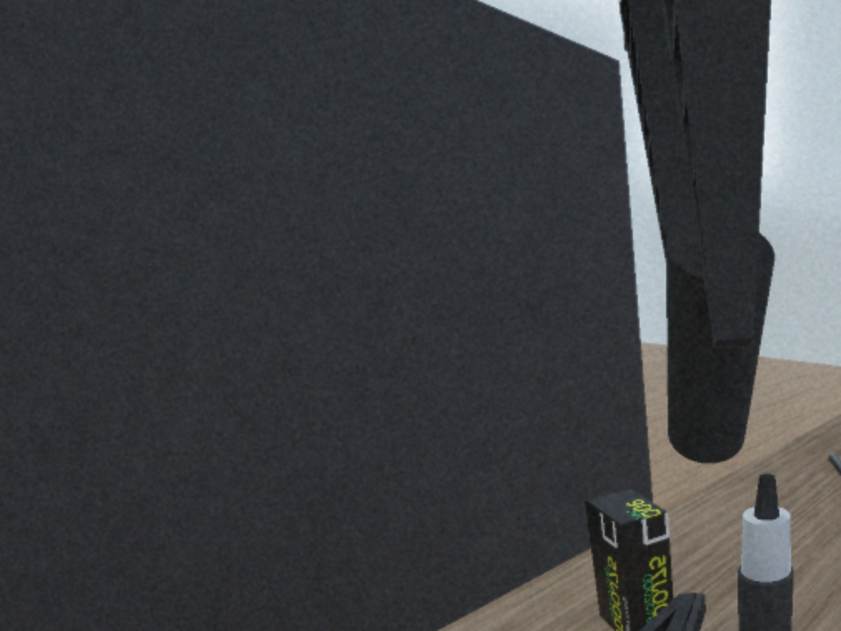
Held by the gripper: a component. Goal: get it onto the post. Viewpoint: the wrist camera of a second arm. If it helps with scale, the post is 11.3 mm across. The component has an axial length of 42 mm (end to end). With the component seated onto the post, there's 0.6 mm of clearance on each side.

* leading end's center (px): x=706, y=434
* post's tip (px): x=767, y=476
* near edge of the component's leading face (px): x=703, y=464
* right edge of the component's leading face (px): x=744, y=436
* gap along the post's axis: 8 mm
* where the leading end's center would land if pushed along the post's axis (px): x=707, y=469

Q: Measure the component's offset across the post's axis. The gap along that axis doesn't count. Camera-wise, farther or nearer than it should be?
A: Farther

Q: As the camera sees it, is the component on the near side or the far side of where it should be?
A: the far side

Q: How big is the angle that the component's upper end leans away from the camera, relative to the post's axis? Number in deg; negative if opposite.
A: -33

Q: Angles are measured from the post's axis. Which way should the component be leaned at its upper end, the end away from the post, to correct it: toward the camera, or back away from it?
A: Back away from it

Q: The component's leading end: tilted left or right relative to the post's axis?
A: left

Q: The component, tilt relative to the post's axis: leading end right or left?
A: left
